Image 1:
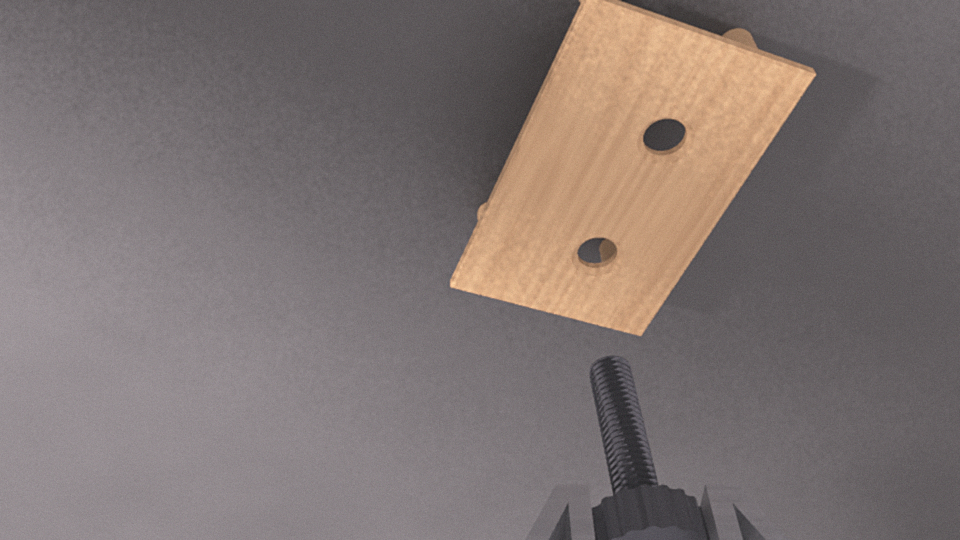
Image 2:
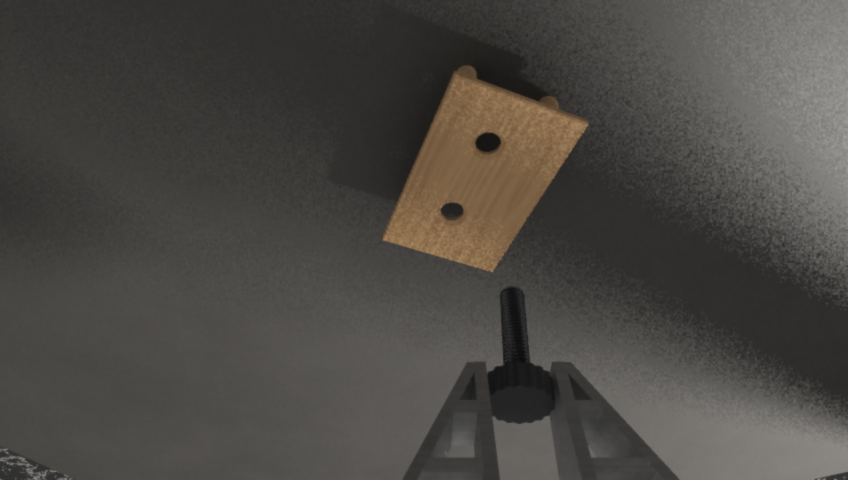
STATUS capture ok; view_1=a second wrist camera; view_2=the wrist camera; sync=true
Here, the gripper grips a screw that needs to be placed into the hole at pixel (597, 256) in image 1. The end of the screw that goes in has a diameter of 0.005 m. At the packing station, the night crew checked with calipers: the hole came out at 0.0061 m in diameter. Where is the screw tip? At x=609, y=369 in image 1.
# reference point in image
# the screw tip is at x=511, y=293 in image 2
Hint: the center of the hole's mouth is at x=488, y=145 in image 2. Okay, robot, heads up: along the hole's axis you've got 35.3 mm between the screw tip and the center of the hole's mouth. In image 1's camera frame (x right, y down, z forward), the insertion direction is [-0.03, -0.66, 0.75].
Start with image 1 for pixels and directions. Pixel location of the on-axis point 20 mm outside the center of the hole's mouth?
x=614, y=351
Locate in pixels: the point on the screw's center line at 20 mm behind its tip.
x=640, y=512
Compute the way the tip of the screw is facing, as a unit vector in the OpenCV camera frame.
[-0.06, -0.65, 0.76]
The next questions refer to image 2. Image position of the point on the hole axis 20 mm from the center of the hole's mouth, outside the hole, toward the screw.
x=493, y=197
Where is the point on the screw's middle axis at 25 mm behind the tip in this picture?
x=519, y=401
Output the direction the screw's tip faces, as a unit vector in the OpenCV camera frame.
[0.06, -0.67, 0.74]
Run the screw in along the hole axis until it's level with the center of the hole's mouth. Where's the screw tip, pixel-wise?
x=499, y=190
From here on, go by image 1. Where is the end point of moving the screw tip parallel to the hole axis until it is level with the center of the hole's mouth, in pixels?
x=578, y=188
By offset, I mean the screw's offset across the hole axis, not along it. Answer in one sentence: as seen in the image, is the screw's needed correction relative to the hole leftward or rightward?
Its needed correction is rightward.
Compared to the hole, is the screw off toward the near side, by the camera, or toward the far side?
Toward the near side, 13.4 mm.
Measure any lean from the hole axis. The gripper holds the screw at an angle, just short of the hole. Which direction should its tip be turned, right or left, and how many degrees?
Right, 2 degrees
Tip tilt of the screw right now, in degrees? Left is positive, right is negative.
+2°
